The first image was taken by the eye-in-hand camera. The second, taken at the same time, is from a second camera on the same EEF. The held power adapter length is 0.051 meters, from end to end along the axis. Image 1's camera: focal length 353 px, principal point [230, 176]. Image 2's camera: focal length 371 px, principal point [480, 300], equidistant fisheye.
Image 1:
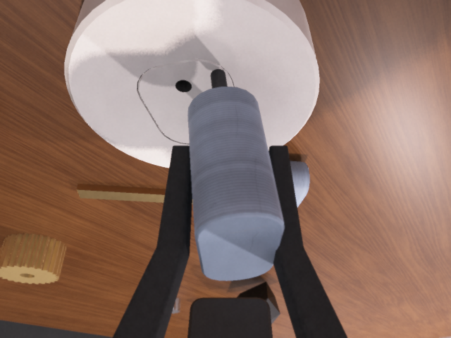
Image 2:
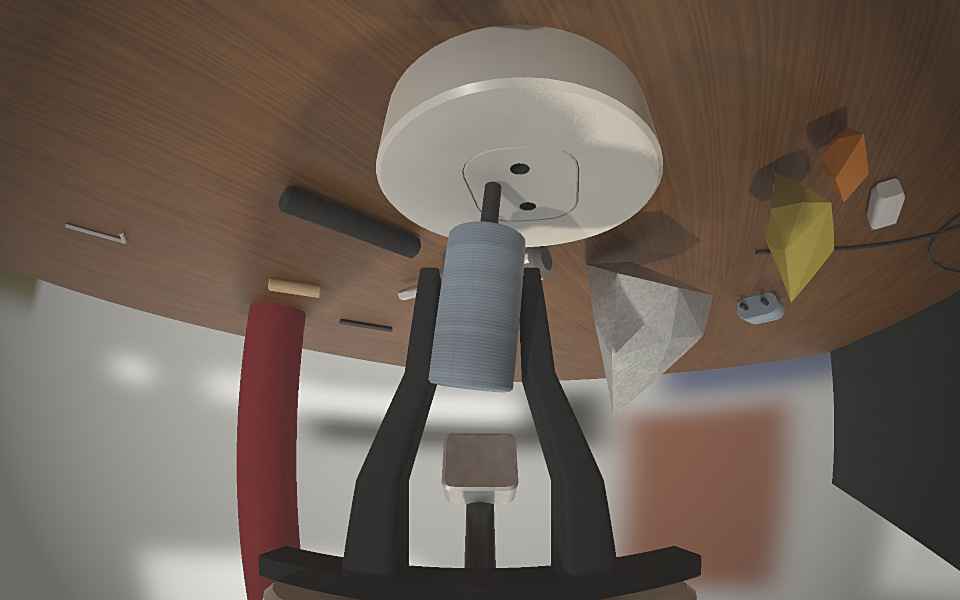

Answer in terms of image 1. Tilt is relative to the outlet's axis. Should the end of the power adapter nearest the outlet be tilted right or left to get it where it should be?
right

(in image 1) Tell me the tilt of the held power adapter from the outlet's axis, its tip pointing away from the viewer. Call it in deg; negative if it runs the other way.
+1.4

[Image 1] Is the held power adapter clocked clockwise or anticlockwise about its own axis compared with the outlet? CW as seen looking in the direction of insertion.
clockwise

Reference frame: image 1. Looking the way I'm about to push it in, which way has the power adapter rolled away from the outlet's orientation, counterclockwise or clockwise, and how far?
Clockwise, 12.5°.

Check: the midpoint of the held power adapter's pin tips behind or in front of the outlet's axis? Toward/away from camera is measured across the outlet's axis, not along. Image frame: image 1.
in front
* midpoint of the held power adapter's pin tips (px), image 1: [218, 98]
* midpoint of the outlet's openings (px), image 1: [193, 107]
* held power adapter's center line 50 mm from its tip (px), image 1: [238, 250]
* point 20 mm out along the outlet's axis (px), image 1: [190, 157]
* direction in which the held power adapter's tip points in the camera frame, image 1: [-0.11, -0.83, 0.55]
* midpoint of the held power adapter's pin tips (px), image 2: [492, 202]
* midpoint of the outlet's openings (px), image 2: [524, 189]
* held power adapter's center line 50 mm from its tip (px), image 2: [471, 384]
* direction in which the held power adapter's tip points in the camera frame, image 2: [0.11, -0.96, 0.25]
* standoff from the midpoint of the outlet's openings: 1.5 mm
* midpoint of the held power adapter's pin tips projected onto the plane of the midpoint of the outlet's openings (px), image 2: [492, 198]
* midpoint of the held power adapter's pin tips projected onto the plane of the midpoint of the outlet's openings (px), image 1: [218, 94]

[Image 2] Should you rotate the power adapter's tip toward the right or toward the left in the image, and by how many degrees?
Toward the left, 5.0°

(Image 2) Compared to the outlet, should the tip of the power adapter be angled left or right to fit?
Left.

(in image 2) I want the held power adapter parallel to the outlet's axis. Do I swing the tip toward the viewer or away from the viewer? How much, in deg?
away, 0.6 degrees
